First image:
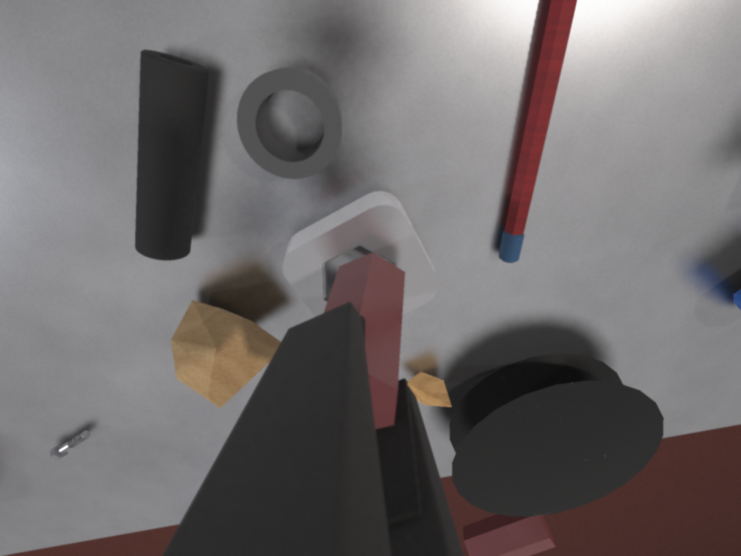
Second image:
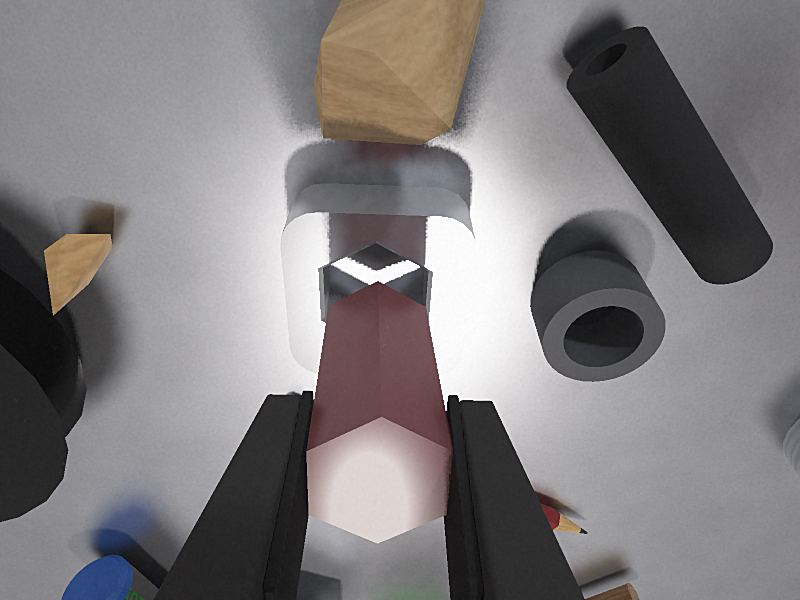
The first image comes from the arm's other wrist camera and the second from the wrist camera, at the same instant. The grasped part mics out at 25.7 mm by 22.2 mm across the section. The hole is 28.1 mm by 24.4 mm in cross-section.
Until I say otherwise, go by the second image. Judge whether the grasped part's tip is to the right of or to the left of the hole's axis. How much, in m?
0.001 m right

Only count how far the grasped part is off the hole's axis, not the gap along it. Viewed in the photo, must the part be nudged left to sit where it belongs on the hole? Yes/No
Yes

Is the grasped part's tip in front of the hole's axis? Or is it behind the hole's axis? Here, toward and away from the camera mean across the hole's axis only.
behind

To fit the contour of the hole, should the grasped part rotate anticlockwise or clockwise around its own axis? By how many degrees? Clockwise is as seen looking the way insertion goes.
0.3 deg anticlockwise

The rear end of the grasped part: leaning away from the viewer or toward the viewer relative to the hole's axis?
toward

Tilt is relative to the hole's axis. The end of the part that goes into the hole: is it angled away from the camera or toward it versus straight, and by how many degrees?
Away from the camera, 10.5°

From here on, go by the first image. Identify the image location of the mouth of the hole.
(359, 281)

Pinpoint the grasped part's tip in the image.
(371, 284)

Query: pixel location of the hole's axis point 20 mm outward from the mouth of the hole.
(361, 314)

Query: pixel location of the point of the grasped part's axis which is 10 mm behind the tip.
(368, 302)

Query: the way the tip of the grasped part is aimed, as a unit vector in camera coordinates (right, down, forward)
[0.11, -0.55, 0.83]

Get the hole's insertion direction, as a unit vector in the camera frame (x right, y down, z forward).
[-0.07, -0.50, 0.86]

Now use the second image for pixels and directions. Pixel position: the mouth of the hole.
(375, 296)

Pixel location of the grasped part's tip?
(376, 331)

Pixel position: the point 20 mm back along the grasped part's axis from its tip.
(377, 378)

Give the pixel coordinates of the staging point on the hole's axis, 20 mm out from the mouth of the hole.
(372, 352)

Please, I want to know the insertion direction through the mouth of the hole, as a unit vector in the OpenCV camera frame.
[0.00, -0.59, 0.81]

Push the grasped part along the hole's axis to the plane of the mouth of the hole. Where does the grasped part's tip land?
(377, 313)

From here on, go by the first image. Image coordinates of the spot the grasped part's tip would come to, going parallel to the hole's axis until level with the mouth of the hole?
(369, 274)

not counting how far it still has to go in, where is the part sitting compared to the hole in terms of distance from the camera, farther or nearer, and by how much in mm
nearer, 2 mm

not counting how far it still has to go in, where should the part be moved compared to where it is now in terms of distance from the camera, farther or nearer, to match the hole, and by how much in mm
farther, 2 mm
